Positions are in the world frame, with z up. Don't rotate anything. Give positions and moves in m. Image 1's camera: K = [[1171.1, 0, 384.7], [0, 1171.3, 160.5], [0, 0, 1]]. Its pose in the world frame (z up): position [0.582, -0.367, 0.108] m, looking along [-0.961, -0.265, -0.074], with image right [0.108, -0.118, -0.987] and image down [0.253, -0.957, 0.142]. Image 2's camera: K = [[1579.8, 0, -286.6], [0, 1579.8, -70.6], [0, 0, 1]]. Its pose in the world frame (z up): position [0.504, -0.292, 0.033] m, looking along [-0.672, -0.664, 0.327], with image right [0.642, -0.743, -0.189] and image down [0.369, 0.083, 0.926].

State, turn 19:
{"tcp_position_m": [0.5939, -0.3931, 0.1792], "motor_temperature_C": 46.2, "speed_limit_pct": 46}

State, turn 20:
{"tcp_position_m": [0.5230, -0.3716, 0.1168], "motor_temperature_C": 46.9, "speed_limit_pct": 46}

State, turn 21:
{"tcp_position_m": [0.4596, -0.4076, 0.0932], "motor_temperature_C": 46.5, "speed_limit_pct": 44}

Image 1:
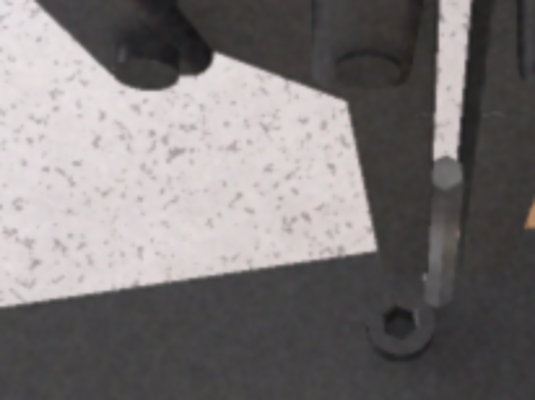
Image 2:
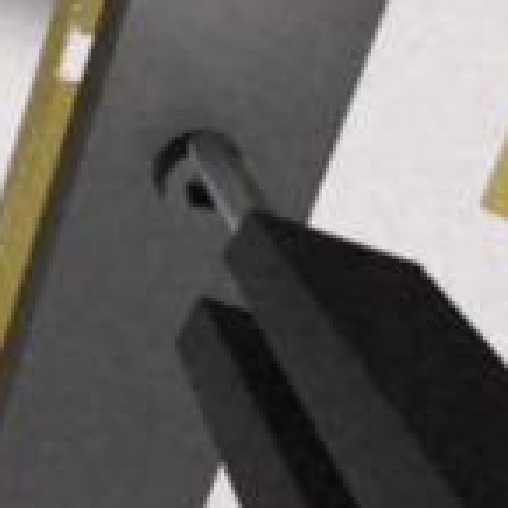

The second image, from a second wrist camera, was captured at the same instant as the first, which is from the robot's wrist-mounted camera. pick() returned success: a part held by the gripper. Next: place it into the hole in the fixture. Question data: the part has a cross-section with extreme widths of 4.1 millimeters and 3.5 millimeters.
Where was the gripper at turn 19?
[0.5939, -0.3931, 0.1792]
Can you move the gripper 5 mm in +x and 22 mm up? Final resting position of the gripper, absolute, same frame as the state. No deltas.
[0.4646, -0.4076, 0.1152]
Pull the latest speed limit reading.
44%
